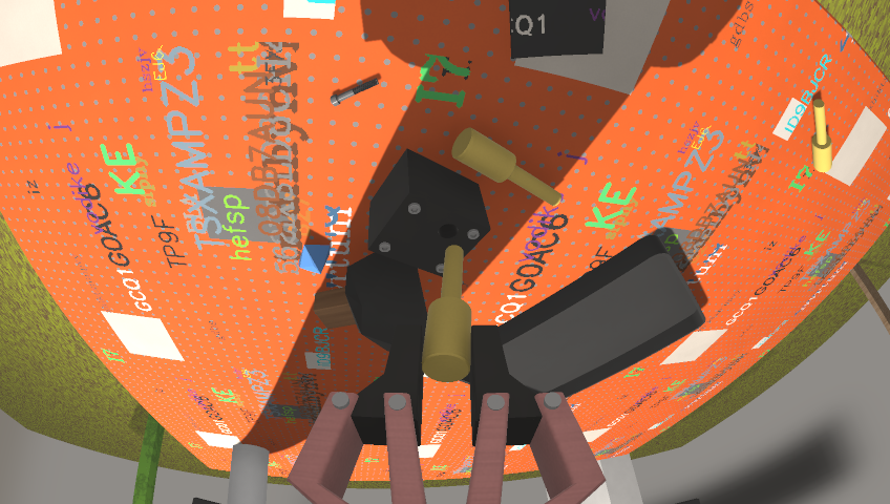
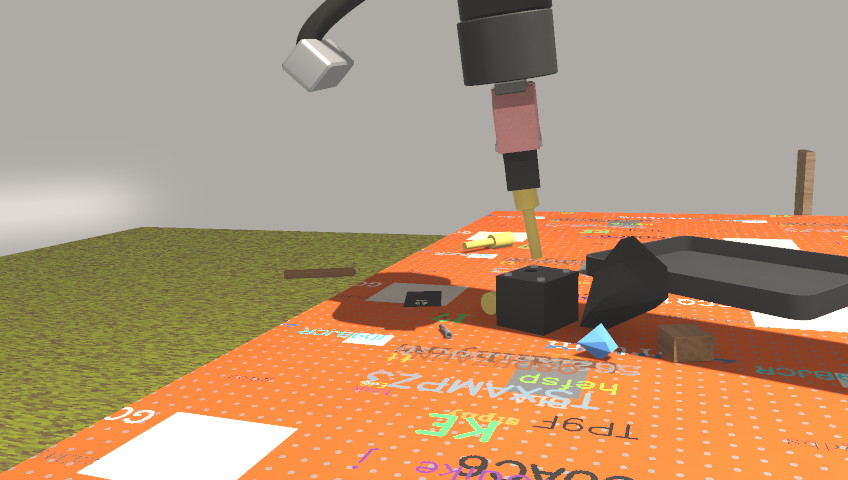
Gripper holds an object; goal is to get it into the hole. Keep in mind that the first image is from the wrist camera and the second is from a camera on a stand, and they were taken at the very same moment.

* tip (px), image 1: (454, 252)
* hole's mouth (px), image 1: (448, 231)
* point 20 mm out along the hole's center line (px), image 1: (453, 266)
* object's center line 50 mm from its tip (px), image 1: (447, 346)
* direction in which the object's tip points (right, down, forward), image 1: [0.06, -0.60, 0.80]
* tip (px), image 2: (536, 256)
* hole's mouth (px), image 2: (530, 270)
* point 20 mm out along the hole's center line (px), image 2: (530, 240)
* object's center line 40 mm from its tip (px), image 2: (525, 197)
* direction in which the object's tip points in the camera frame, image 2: [0.22, 0.93, 0.30]
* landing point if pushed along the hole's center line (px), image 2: (536, 270)
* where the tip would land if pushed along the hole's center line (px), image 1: (451, 237)

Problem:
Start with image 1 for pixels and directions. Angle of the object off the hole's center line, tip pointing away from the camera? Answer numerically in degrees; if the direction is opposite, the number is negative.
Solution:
10.9

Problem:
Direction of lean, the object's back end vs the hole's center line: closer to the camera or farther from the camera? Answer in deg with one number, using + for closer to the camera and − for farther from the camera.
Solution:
10.9

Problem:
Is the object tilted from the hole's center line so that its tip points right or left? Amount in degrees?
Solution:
right, 8.1°

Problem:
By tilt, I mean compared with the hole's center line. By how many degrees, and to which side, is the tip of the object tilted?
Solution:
8.1° to the right

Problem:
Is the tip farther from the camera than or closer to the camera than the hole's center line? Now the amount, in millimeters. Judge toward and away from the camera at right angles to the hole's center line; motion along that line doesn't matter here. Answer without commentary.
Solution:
farther, 4.1 mm

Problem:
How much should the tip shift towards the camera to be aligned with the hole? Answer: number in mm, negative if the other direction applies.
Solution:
4.1
